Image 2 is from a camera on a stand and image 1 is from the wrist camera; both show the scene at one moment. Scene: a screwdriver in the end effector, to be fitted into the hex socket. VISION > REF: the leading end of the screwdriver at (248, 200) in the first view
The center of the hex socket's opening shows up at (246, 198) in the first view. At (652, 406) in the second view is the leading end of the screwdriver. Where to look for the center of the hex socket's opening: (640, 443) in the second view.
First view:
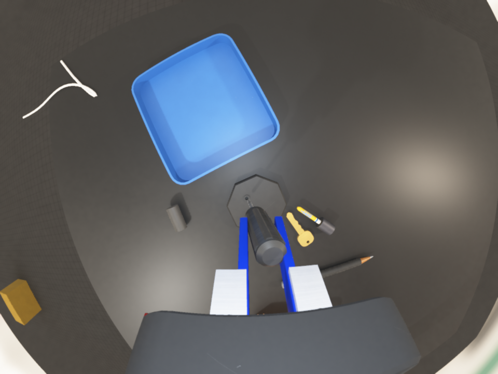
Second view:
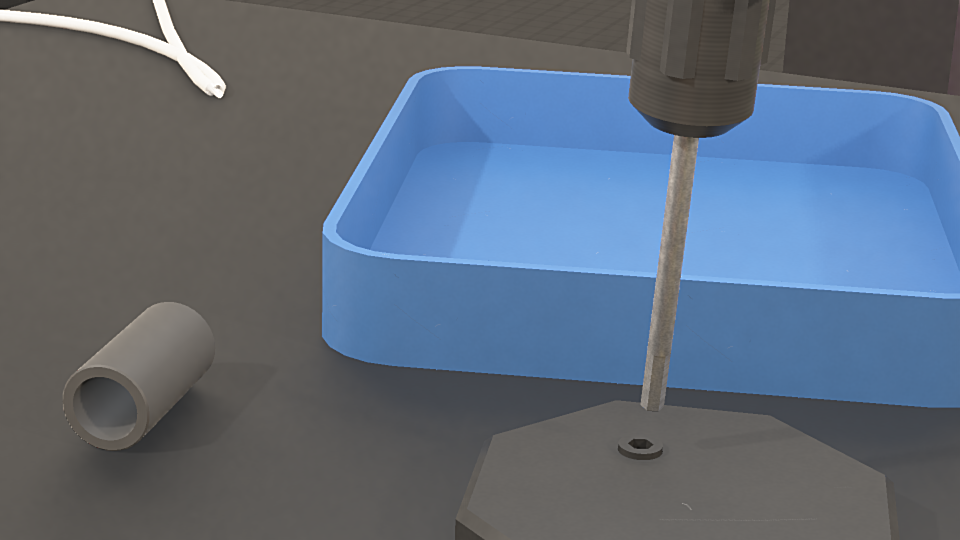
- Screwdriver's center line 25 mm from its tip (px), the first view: (251, 207)
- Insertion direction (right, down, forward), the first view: [-0.04, -0.15, 0.99]
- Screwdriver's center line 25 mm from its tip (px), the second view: (670, 263)
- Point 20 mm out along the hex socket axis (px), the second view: (649, 327)
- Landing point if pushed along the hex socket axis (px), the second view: (648, 448)
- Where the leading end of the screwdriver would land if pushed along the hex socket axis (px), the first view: (248, 199)
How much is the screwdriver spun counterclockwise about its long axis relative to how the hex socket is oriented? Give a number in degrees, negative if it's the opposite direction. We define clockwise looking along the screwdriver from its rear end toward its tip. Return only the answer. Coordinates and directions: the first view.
0
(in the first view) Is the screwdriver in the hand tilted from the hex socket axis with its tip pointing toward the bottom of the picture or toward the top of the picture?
Up
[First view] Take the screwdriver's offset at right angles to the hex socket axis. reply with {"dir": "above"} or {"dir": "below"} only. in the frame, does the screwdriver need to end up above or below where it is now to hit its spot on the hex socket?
{"dir": "above"}
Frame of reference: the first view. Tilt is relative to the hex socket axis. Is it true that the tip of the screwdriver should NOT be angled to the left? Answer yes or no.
yes
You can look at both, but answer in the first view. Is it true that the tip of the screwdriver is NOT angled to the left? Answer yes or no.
no
